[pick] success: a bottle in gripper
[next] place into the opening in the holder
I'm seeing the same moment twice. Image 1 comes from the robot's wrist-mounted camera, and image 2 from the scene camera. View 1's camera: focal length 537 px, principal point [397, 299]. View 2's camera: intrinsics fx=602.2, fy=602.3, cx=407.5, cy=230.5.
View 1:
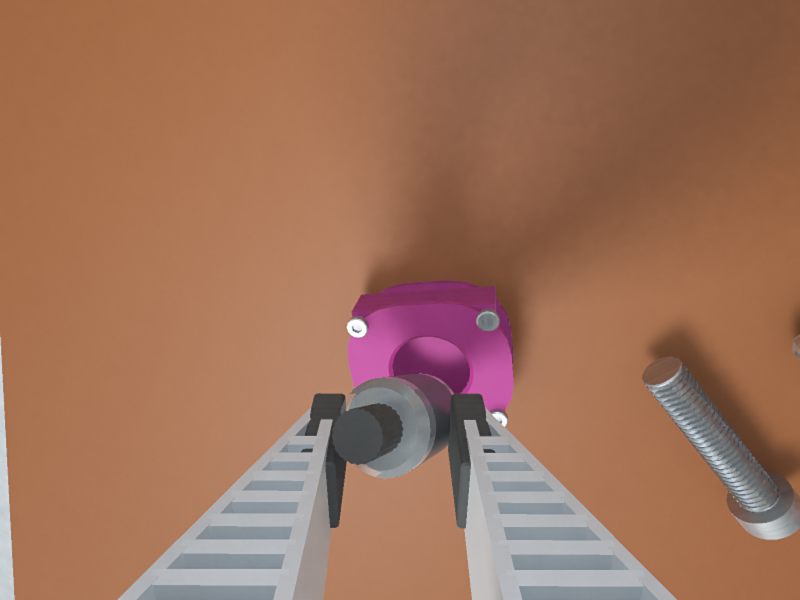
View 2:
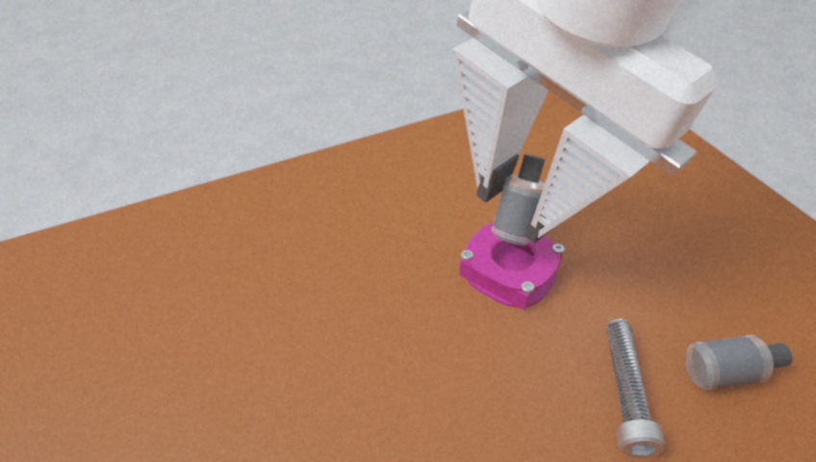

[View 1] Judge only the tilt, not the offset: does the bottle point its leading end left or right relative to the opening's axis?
Right

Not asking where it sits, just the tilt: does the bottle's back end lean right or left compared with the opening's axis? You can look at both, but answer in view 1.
Left

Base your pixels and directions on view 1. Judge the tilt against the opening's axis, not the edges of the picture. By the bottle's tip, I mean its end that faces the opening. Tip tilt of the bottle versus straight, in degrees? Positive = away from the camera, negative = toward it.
+29°

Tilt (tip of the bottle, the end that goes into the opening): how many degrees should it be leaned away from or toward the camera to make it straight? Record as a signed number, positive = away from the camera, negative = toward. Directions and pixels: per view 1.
-29°

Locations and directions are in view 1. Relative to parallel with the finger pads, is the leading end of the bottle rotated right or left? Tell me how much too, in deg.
Right, 20°

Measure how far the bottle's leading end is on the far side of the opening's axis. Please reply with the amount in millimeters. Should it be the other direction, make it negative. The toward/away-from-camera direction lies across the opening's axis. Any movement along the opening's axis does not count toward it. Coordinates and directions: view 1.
+4

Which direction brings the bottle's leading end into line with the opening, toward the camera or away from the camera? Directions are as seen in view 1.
Toward
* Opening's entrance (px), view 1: [430, 372]
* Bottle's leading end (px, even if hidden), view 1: [422, 413]
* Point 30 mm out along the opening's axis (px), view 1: [414, 441]
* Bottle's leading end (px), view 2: [511, 239]
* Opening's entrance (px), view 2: [513, 253]
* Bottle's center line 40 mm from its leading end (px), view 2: [532, 164]
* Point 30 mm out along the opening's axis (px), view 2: [519, 213]
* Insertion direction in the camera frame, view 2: [0.01, 0.71, 0.71]
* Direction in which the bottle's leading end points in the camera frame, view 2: [-0.23, 0.94, 0.26]
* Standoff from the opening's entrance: 14 mm
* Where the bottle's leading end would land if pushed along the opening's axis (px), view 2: [508, 257]
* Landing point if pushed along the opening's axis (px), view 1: [429, 383]

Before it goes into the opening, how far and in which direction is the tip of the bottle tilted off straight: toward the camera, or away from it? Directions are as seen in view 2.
32° toward the camera

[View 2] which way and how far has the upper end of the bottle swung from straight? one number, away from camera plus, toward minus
+32°

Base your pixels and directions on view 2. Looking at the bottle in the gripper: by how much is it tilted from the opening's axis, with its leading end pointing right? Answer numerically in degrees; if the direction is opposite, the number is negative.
-7
